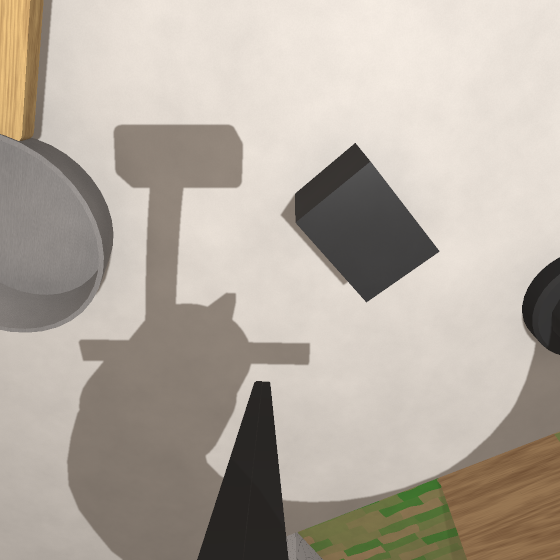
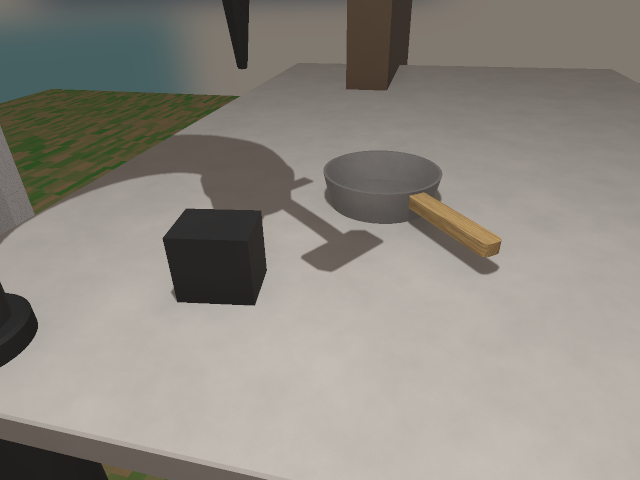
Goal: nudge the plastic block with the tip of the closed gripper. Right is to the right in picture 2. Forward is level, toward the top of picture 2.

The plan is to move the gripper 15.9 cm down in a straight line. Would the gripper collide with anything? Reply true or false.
false
